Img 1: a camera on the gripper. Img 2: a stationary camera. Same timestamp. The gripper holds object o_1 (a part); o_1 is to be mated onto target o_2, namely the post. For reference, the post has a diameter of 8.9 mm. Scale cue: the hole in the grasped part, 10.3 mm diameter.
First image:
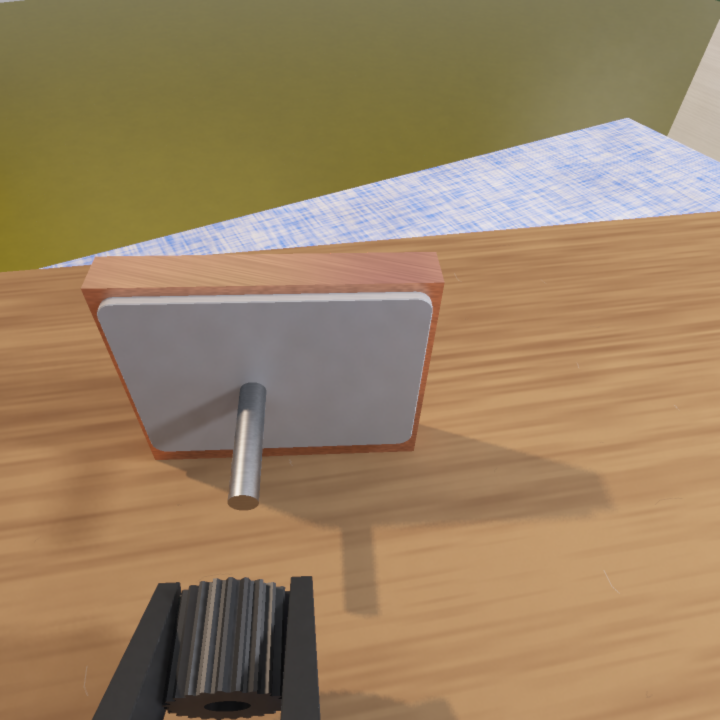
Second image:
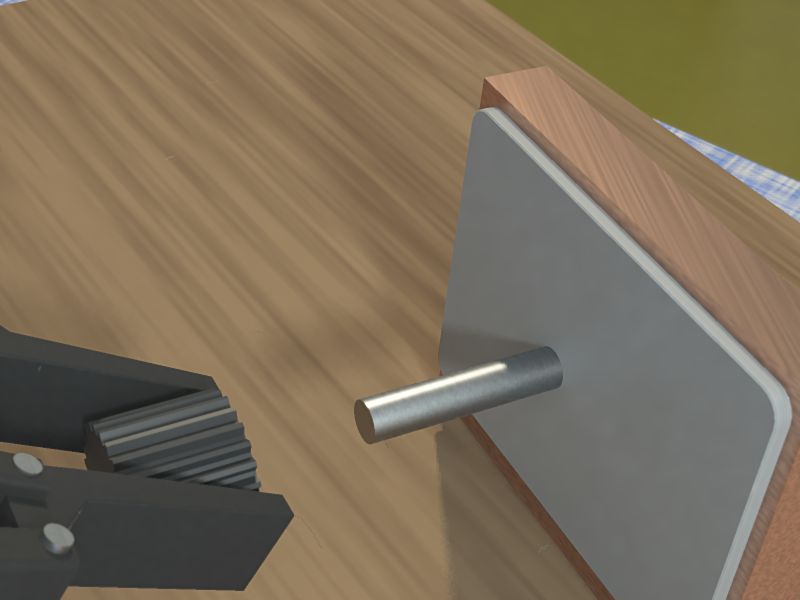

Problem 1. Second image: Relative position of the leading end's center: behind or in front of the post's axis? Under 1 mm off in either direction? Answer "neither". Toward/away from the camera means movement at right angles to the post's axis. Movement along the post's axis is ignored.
neither
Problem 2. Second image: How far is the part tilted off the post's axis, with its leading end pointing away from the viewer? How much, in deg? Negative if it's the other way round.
0
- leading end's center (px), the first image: (236, 599)
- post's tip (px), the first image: (243, 502)
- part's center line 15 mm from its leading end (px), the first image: (231, 664)
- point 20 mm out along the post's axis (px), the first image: (236, 571)
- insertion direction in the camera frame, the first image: [-0.06, -0.73, 0.68]
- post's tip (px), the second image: (364, 422)
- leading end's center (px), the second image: (233, 463)
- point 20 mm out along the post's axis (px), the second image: (267, 450)
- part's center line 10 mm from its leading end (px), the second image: (181, 478)
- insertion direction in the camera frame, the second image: [0.88, -0.23, 0.41]
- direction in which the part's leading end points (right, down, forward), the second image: [0.88, -0.23, 0.41]
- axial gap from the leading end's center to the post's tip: 27.1 mm
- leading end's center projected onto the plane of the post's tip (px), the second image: (365, 424)
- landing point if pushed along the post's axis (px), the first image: (245, 502)
